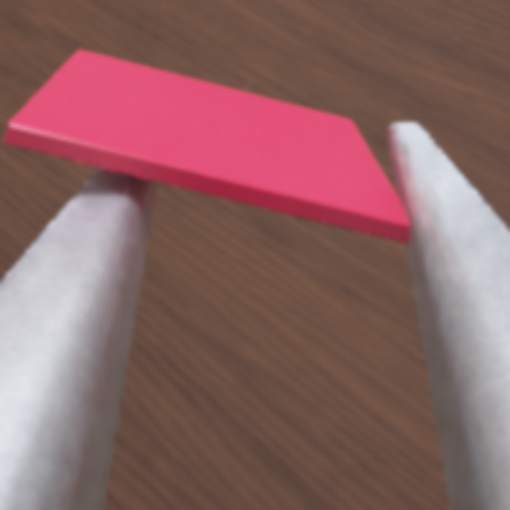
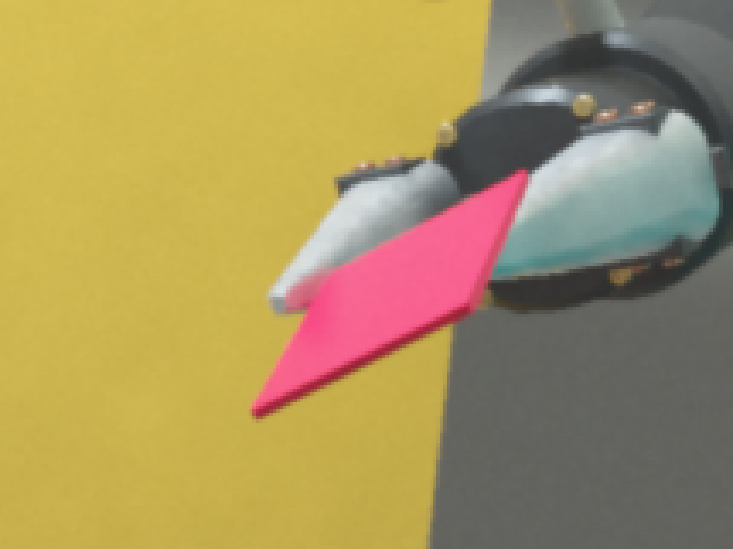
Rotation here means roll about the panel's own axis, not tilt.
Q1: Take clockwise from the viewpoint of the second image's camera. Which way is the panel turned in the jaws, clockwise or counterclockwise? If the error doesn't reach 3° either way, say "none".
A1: Counterclockwise

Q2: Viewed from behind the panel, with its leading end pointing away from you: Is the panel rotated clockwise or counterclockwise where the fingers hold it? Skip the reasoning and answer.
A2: Clockwise

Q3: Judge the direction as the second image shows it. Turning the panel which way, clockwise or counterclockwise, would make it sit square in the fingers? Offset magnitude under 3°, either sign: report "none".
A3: Clockwise

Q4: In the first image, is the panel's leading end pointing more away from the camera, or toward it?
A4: Away

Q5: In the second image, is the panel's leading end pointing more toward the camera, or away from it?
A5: Toward
